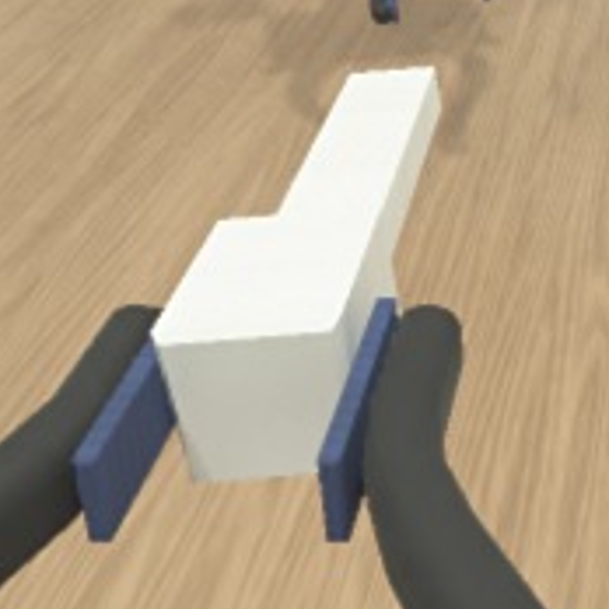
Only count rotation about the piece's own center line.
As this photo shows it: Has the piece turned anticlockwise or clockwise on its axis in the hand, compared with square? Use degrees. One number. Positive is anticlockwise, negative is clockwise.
5

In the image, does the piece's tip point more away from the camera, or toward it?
Away
